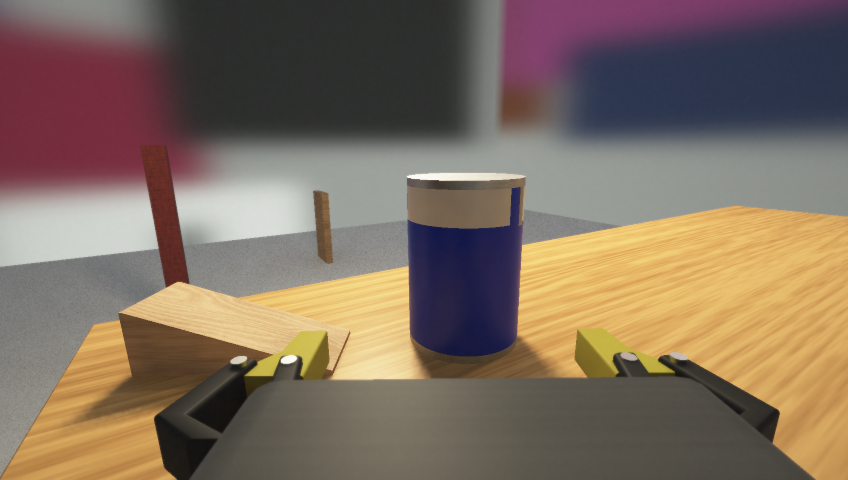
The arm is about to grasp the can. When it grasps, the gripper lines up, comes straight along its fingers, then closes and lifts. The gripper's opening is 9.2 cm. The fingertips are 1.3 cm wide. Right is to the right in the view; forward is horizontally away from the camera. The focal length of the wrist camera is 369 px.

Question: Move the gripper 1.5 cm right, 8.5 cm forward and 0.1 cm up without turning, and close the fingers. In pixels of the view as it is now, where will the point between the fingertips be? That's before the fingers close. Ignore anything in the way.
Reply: (466, 270)

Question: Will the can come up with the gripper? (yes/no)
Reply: no

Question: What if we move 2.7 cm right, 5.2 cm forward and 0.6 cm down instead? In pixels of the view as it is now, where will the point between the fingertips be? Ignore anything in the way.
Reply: (497, 305)

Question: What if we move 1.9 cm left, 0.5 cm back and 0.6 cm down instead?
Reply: (401, 367)

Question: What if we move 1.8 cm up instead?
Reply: (452, 301)
